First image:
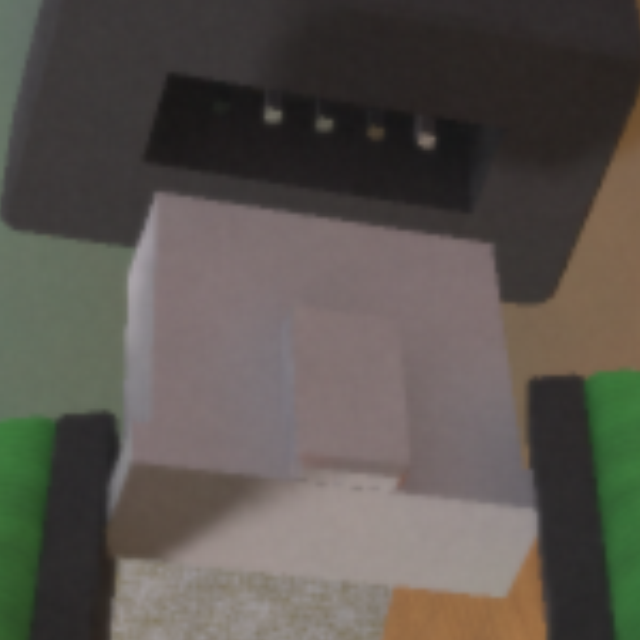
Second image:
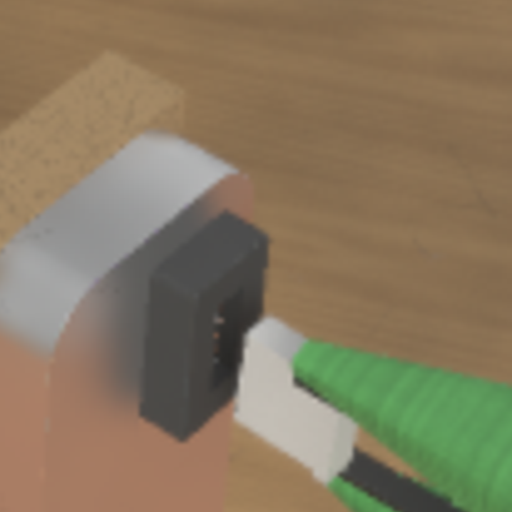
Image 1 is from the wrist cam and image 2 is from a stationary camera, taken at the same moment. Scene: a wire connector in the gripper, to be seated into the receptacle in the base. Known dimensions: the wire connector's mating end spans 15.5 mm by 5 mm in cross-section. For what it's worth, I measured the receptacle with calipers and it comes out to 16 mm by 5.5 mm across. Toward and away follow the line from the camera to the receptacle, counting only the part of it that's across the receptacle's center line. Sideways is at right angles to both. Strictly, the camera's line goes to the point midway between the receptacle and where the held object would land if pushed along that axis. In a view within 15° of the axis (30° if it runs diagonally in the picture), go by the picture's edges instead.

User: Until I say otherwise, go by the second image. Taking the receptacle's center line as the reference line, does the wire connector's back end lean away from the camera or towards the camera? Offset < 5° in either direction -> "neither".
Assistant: neither
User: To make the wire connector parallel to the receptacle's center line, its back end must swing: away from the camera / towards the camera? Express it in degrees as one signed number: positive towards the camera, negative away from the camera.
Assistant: +1
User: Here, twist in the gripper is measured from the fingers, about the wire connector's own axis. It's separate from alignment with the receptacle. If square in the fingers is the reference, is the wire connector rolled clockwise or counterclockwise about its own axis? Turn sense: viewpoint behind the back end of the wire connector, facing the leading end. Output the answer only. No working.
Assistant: Clockwise
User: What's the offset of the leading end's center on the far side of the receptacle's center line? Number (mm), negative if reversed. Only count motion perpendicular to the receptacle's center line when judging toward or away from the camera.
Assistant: -1.4
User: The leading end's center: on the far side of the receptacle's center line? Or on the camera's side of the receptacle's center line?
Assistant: Camera's side
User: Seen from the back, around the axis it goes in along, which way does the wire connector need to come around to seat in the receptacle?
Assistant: Counterclockwise
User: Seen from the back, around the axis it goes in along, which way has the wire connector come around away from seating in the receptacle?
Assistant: Clockwise
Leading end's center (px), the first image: [312, 253]
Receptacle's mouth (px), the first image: [325, 145]
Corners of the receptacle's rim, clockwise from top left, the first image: [168, 72], [505, 128], [472, 214], [141, 162]
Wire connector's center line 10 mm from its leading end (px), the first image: [321, 425]
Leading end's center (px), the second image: [249, 366]
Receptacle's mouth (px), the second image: [226, 340]
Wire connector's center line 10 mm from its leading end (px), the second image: [312, 406]
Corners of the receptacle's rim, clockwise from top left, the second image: [218, 307], [243, 285], [235, 372], [210, 394]
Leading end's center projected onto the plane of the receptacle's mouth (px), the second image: [218, 347]
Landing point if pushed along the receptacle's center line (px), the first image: [311, 175]
